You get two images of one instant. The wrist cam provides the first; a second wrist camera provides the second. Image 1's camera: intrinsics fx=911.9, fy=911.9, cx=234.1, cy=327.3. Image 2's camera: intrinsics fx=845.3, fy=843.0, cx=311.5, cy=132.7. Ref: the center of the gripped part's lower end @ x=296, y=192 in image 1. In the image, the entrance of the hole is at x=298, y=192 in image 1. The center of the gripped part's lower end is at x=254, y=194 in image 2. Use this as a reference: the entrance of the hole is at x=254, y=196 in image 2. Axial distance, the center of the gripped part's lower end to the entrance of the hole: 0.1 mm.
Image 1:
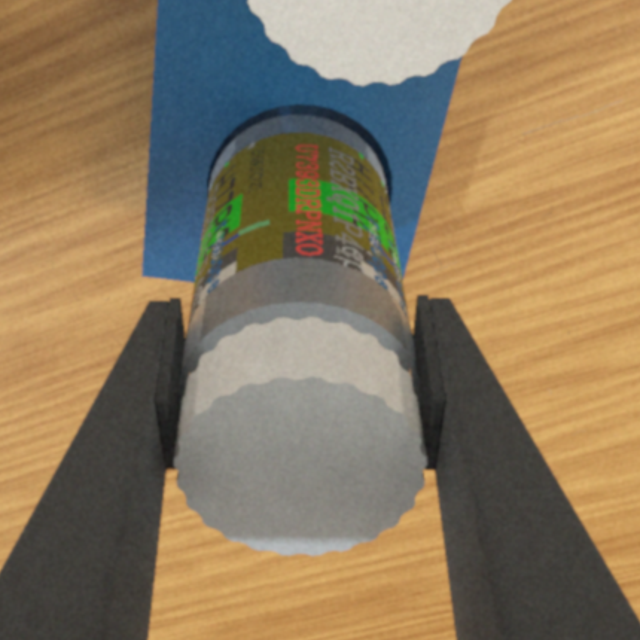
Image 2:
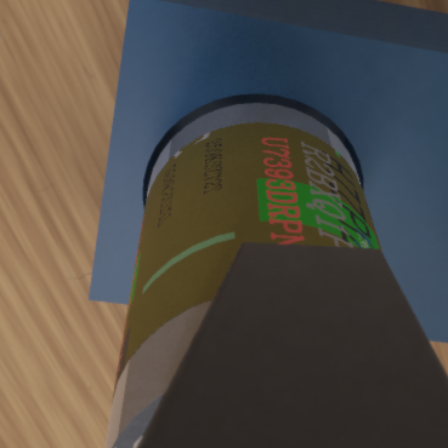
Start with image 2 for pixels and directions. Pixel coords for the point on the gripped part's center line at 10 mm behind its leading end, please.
x=256, y=225
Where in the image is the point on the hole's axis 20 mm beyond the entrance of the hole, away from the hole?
x=259, y=263
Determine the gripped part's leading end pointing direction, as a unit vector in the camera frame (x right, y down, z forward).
[-0.10, -0.41, 0.91]
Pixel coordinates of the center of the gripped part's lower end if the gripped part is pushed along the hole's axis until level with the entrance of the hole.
x=254, y=193
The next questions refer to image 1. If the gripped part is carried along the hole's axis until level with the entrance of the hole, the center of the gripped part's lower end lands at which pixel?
x=296, y=192
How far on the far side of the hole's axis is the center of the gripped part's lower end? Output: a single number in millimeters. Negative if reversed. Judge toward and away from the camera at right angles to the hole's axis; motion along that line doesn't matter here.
0.0
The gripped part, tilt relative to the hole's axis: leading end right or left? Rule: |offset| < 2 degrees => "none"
none
